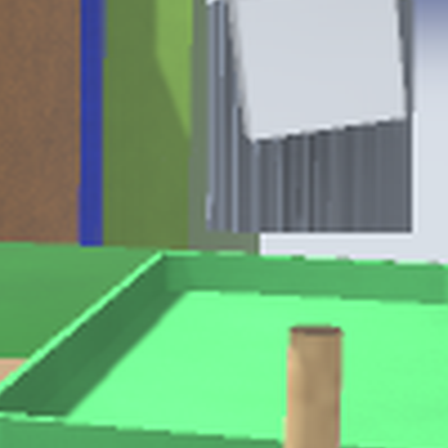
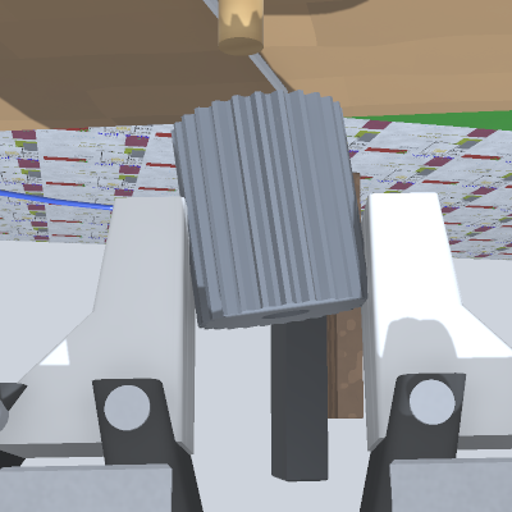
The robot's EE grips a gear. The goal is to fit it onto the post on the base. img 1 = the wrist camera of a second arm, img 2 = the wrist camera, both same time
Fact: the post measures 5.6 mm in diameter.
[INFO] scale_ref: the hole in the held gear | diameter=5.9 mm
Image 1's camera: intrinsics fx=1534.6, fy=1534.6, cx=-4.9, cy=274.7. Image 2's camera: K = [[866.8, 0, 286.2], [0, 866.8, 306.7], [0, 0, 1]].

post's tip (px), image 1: (316, 329)
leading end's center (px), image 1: (308, 231)
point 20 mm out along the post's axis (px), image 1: (323, 136)
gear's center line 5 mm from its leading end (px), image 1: (308, 182)
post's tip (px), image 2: (240, 46)
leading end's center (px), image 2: (256, 123)
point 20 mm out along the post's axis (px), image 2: (240, 206)
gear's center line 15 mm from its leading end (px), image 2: (275, 244)
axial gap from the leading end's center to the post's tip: 10.0 mm
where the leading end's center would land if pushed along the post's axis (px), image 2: (256, 43)
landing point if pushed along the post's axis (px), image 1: (304, 325)

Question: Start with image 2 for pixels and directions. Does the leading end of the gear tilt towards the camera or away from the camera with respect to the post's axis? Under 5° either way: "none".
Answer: none

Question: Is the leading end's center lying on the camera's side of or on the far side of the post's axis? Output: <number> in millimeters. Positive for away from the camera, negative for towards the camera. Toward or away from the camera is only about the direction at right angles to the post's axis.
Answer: -1.0

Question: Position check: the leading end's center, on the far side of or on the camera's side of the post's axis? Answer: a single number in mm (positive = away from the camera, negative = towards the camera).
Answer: -1.0

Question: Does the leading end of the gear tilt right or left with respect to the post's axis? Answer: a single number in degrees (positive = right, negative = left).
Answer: -8.3

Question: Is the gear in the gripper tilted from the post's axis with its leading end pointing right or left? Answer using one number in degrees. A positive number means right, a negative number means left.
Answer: -8.3
